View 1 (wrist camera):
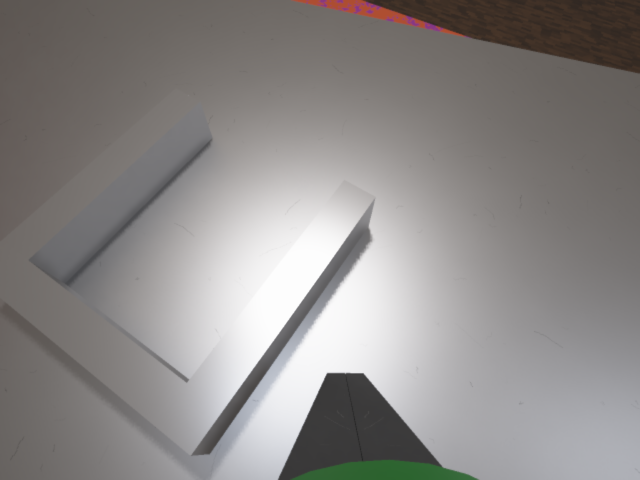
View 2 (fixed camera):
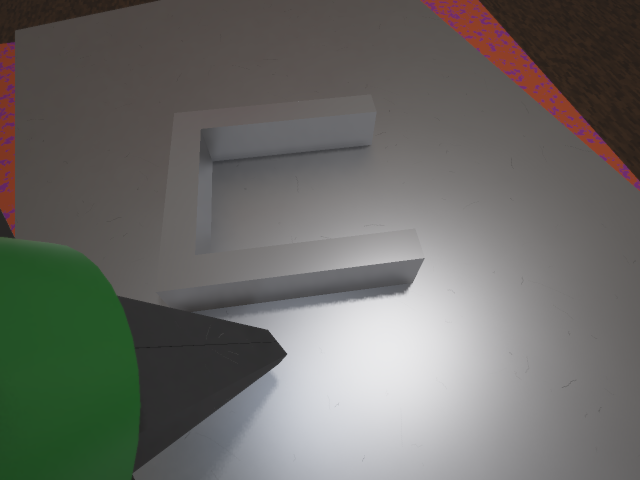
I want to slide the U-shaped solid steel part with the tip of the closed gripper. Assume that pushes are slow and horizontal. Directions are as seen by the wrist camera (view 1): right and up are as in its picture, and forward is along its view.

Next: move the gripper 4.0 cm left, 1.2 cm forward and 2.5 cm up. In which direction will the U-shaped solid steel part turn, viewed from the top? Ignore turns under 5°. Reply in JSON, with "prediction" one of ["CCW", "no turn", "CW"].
{"prediction": "no turn"}

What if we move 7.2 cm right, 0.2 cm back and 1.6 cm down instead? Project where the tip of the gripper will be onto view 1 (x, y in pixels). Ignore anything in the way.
(540, 423)

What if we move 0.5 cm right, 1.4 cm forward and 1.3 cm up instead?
(354, 335)

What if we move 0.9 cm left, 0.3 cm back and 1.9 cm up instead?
(320, 328)

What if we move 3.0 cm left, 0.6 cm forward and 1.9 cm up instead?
(266, 325)

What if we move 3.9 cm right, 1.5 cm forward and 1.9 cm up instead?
(437, 319)
